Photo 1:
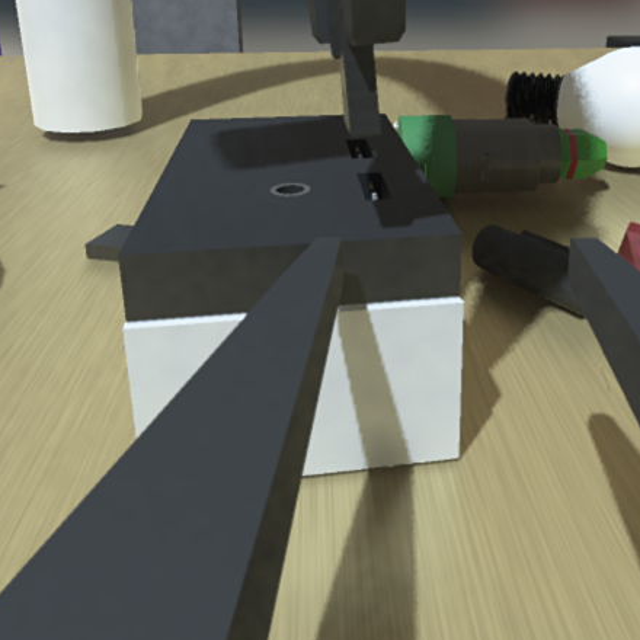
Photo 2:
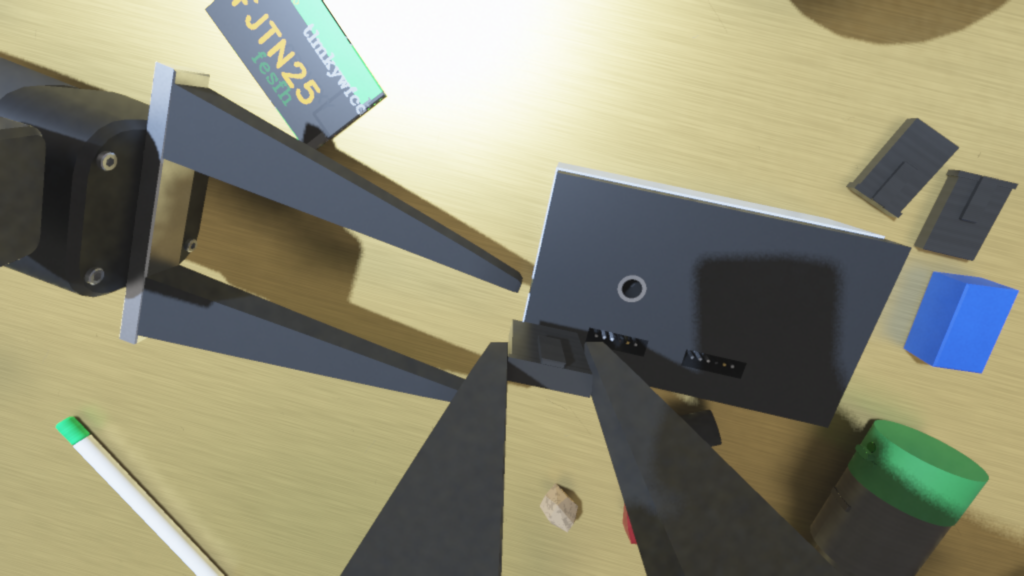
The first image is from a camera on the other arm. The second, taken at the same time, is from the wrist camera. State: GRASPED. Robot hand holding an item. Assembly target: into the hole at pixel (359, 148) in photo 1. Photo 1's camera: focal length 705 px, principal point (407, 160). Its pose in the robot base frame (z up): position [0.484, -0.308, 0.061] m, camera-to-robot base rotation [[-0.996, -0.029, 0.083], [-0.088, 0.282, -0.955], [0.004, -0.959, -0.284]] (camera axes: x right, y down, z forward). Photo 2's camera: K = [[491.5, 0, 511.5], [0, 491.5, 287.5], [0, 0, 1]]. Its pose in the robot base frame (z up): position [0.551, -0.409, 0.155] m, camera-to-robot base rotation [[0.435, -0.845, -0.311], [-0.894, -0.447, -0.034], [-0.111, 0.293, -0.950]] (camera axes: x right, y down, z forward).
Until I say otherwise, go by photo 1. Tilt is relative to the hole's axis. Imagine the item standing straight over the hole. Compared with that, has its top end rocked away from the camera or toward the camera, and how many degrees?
Away from the camera, 5 degrees.

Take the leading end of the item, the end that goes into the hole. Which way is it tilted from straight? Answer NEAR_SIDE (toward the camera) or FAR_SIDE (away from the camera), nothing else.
NEAR_SIDE

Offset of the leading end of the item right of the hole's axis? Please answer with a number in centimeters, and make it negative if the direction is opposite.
0.06

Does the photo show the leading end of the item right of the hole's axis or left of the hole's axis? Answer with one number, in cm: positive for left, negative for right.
-0.06

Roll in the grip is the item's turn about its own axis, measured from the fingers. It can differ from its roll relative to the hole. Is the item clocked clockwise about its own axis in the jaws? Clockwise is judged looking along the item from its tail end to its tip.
Yes

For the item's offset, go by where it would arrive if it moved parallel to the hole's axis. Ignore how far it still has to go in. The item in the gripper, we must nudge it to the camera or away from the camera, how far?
Away from the camera, 53.8 mm.

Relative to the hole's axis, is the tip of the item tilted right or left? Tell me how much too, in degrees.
4° right

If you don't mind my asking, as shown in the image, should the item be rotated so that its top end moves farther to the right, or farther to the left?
Its top end should move 4° farther to the right.
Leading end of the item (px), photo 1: (361, 128)
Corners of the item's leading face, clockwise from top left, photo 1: (344, 122), (371, 120), (381, 135), (350, 138)
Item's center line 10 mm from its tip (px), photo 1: (356, 71)
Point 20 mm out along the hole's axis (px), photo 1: (357, 70)
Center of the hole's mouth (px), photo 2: (713, 364)
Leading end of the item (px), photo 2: (542, 334)
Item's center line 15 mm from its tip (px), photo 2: (546, 355)
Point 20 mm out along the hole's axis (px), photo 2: (734, 397)
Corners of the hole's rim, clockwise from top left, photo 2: (686, 349), (747, 362), (740, 379), (680, 365)
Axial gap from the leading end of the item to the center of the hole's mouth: 1.86 cm
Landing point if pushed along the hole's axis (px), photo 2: (545, 311)
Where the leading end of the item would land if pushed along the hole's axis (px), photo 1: (363, 227)

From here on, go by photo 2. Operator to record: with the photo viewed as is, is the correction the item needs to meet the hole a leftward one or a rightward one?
Rightward

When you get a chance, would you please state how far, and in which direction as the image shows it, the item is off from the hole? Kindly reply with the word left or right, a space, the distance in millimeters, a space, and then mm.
left 43.9 mm
